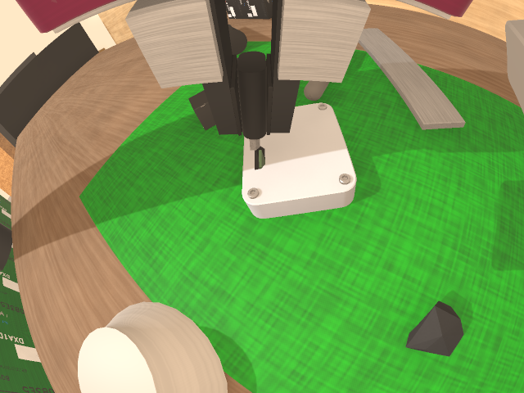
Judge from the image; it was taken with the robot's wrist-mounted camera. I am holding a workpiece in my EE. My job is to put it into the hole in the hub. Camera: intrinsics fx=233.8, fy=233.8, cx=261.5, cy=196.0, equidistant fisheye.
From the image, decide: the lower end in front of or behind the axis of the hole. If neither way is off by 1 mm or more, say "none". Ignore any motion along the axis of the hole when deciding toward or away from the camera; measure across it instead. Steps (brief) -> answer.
Lower end at [255, 139], hole at [259, 157]
Gap along the axis ≈ 7.6 mm
Pushed straight in, it lands at [259, 150]
Its miss has a component of 6.4 px away from the viewer
Scale that way ≈ 1.45 px/mm
Offset = 6.4 / 1.45 = 4.4 mm
So: behind
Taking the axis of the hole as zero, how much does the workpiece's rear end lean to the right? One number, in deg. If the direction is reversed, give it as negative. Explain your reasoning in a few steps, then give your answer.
Lower end at [255, 139]
30 mm back along its center line: [252, 85]
If it were straight, that would be at [234, 87]
The difference has a component of 18.0 px to the right
At about 2.6 px/mm, that's 18.0 / 2.6 = 6.9 mm
Its rear end leans asin(6.9 / 30) = 13° that way, so its lower end points to the left
So: 13
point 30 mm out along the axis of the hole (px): [240, 108]
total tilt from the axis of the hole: 14°
